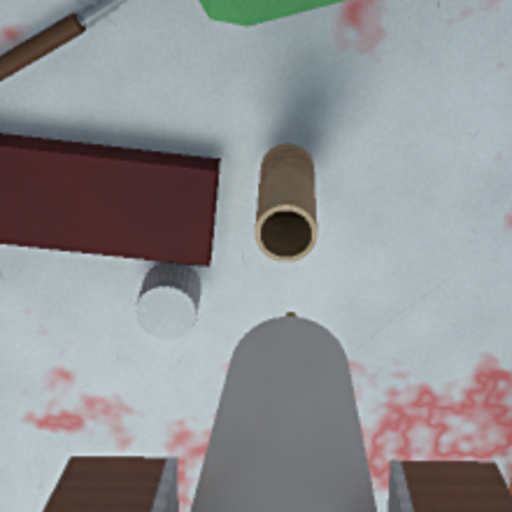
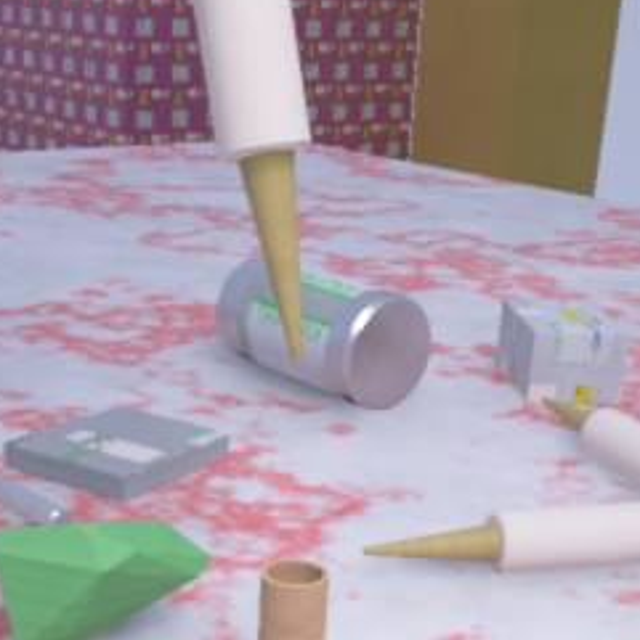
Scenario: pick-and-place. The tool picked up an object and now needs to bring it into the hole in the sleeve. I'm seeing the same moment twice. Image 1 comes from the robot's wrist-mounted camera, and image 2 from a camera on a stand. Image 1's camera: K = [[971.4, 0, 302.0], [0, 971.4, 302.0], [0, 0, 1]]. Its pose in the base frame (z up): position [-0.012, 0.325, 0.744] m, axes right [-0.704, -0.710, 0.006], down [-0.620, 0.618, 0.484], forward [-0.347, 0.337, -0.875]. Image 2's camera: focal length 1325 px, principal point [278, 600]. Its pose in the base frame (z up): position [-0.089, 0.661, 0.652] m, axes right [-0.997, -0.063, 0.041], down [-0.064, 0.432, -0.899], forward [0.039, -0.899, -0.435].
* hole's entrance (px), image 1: [286, 234]
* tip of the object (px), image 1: [291, 317]
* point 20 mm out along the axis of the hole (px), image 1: [285, 271]
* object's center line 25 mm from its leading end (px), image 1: [290, 348]
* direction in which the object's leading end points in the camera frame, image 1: [0.00, -0.20, 0.98]
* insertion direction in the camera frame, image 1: [-0.01, -0.48, 0.88]
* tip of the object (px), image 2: [297, 359]
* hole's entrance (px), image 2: [294, 572]
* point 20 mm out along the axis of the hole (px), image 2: [299, 487]
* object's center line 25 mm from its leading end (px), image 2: [278, 236]
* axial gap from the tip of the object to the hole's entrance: 47.0 mm
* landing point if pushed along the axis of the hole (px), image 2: [288, 565]
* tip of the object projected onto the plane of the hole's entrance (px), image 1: [291, 219]

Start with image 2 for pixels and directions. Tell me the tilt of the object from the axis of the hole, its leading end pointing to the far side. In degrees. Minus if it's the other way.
-12.8

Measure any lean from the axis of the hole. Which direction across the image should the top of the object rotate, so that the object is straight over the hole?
Right

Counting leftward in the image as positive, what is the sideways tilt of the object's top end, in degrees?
11.9°

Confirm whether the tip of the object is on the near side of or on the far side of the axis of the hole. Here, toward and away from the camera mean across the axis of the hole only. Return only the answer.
far side

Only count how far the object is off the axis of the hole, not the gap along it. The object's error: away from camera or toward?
Away from the camera.

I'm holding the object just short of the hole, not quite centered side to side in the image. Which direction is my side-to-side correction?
Rightward.

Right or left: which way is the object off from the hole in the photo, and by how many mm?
Left, 1.6 mm

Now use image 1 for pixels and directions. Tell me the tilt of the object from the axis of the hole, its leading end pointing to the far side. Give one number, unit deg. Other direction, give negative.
+17.4

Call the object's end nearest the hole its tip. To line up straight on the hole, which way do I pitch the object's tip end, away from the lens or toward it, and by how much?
Toward the lens, 17.4°
